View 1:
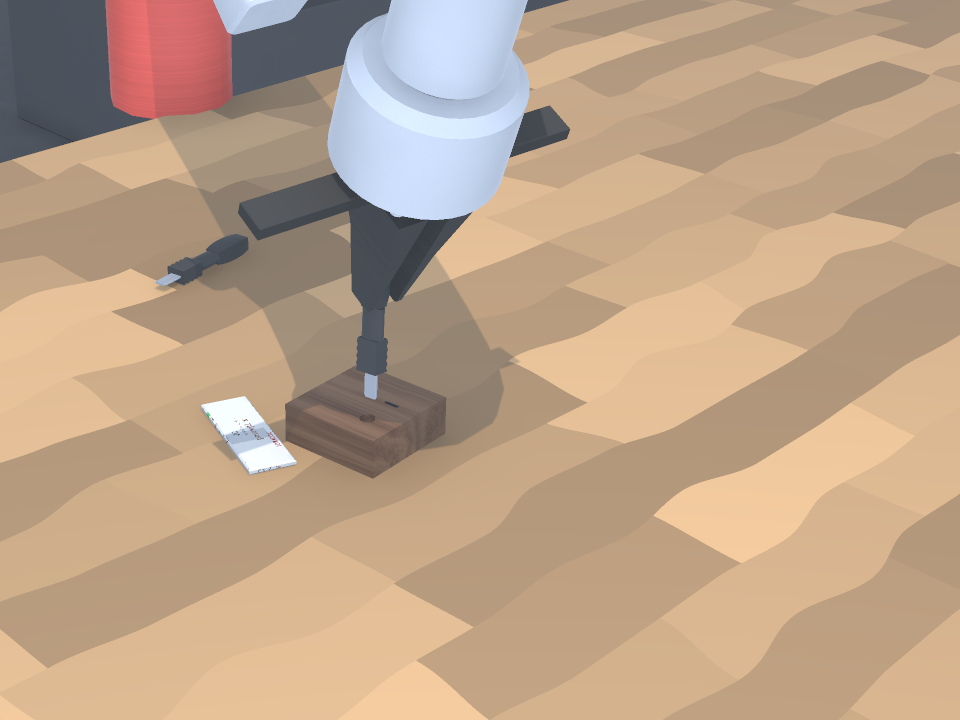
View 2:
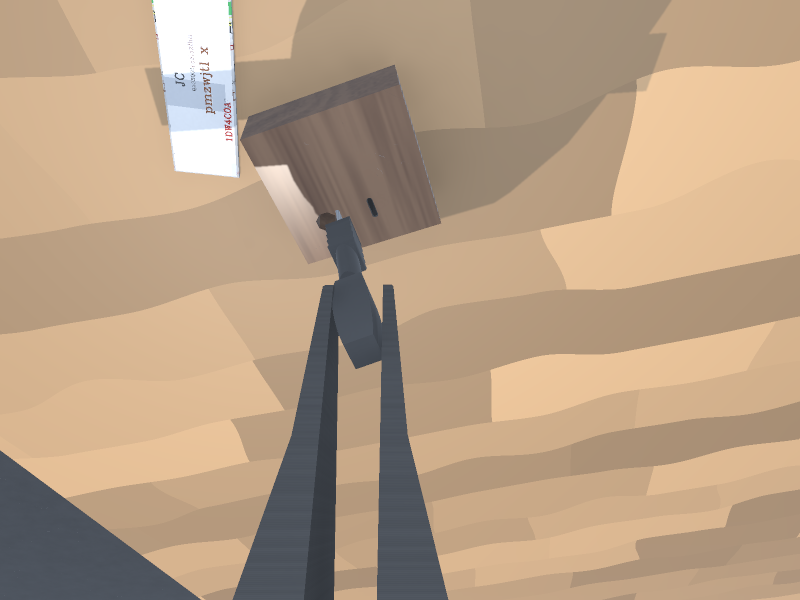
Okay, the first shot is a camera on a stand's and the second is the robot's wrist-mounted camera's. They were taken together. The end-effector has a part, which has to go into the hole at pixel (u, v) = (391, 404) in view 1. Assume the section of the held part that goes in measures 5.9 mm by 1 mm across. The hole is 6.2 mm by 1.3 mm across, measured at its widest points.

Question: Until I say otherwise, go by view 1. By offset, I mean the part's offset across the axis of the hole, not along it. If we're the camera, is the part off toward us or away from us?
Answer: toward us
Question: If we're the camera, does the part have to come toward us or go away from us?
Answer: away from us
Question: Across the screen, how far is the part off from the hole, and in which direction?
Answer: 8 mm to the left
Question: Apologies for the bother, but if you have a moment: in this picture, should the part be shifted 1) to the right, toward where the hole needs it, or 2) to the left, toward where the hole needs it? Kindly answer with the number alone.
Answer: 1
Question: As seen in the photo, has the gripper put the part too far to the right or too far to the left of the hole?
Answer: It has put it too far to the left.
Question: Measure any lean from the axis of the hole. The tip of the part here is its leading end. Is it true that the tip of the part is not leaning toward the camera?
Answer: No
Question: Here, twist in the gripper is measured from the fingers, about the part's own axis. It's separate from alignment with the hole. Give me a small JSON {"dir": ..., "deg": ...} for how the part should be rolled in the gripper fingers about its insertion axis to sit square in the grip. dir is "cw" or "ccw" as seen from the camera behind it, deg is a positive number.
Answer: {"dir": "cw", "deg": 17}
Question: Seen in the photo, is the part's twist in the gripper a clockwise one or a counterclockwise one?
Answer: It's a counterclockwise twist.
